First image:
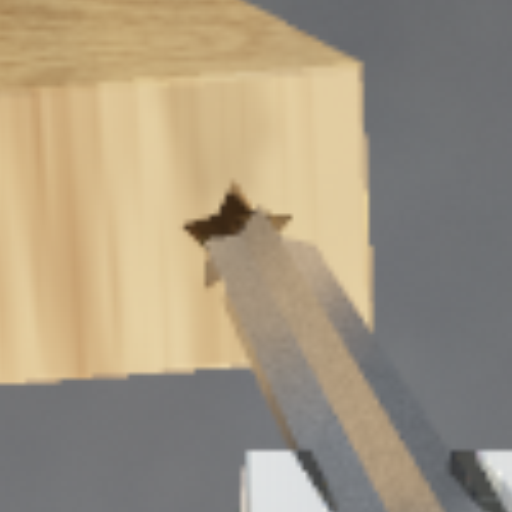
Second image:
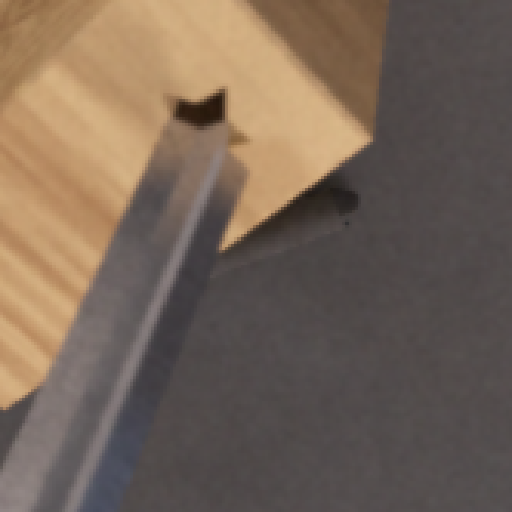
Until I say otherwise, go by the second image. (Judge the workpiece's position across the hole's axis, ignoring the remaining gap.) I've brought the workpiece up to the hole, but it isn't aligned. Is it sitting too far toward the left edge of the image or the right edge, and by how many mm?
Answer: The right edge, 0.9 mm

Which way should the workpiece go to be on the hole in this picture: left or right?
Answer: left

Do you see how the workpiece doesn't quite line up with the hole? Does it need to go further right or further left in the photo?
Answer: It needs to go further left.

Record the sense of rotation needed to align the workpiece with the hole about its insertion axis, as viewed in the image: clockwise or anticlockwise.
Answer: anticlockwise

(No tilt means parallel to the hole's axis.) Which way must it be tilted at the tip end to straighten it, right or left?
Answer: left

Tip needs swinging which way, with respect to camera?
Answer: Away from the camera.

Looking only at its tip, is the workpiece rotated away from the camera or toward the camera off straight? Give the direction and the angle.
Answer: Toward the camera, 6°

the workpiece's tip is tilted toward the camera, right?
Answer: yes
